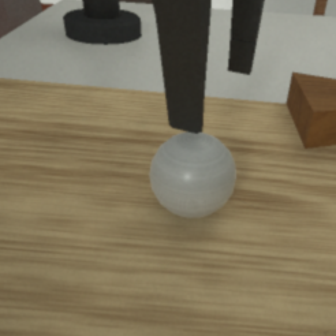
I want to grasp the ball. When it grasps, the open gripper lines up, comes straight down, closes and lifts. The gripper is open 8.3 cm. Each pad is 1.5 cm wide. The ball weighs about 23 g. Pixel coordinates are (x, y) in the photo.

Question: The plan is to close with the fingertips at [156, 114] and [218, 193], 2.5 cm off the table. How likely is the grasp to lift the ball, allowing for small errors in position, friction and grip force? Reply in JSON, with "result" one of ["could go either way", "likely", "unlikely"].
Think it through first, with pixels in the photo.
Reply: Way in: clear.
The fingers overlap it by 1.7 cm from their tips.
Width at the pads: 4.0 cm
Once gripped, the pads press on it about 10° from head-on.
Weight: about 23 g
Center of mass: [193, 174], 0.2 cm horizontally from the middle of where it's gripped
The pads can hold that.
Answer: {"result": "likely"}
